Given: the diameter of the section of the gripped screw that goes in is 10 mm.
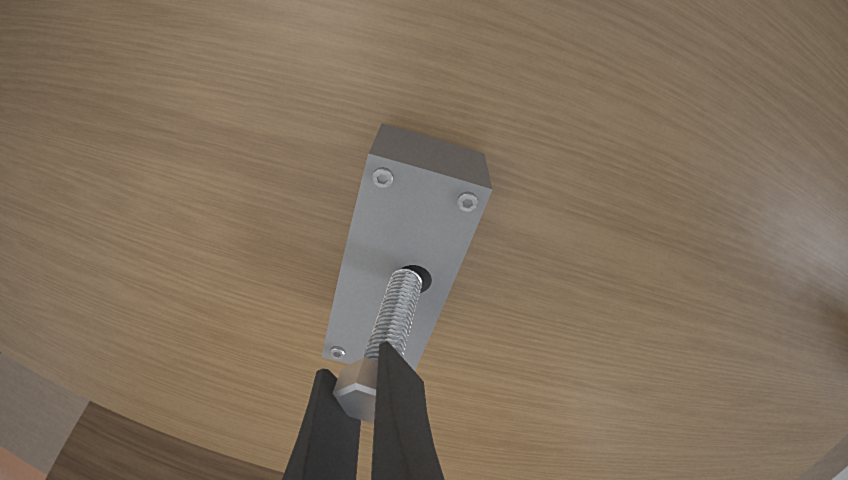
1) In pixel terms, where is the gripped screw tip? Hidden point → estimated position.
(406, 280)
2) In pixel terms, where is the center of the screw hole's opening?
(413, 279)
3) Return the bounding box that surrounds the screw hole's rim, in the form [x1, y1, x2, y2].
[395, 264, 431, 294]
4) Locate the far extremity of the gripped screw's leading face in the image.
(405, 291)
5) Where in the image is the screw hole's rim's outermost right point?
(431, 281)
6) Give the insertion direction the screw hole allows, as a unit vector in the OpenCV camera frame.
[0.04, -0.53, 0.84]
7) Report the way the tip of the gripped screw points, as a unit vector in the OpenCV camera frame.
[0.17, -0.59, 0.79]
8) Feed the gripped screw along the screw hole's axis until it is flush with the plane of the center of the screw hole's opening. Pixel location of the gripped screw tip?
(407, 274)
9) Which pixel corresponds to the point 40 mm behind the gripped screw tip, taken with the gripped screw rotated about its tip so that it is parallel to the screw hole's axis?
(394, 382)
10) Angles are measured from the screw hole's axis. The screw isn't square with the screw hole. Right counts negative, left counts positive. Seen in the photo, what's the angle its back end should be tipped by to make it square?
-7.0°
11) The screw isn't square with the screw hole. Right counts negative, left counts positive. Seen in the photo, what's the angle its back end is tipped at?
7.0°
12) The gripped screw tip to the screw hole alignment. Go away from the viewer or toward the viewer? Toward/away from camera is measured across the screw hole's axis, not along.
Away
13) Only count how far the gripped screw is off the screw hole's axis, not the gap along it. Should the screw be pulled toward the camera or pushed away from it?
pushed
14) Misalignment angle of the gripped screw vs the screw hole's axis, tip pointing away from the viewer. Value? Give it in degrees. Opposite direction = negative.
-5.0
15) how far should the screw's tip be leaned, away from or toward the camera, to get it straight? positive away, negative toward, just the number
+5.0°
